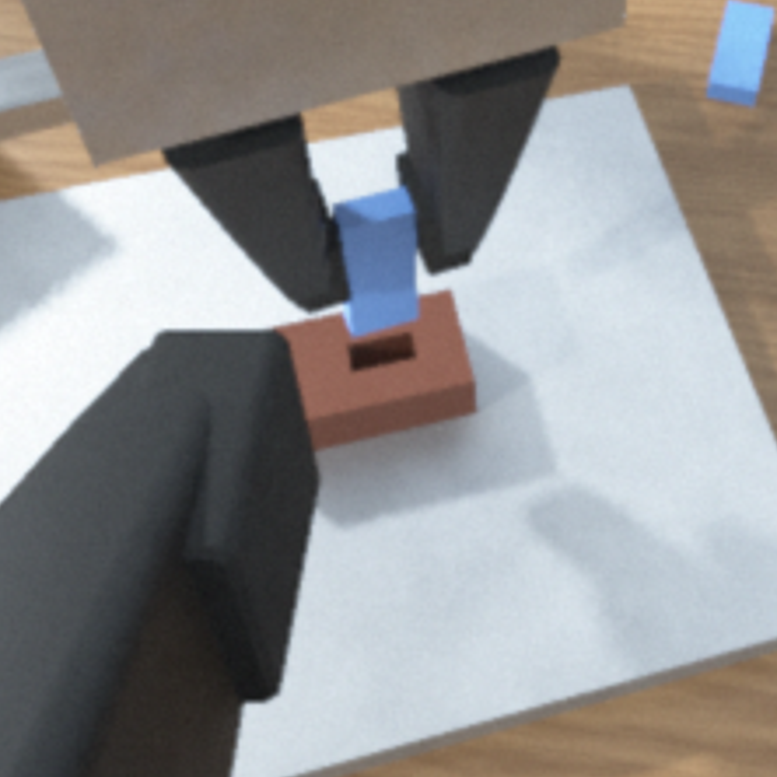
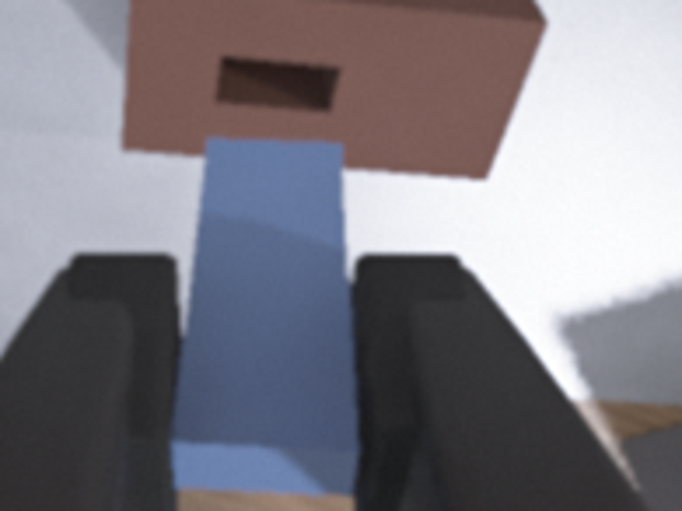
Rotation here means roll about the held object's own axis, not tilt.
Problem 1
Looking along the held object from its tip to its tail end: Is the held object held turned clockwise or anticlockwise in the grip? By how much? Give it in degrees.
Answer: 0°
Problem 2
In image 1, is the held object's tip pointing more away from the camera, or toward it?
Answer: Away
